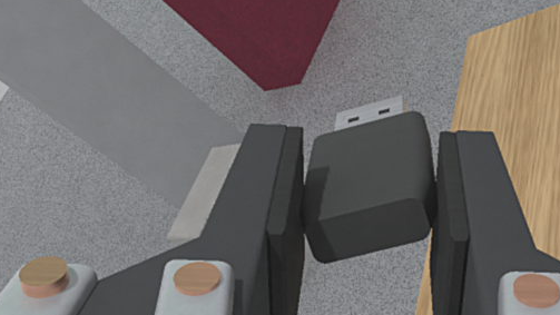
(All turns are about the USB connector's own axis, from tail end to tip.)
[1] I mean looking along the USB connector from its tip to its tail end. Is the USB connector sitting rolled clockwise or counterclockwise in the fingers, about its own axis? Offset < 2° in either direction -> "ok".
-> Clockwise
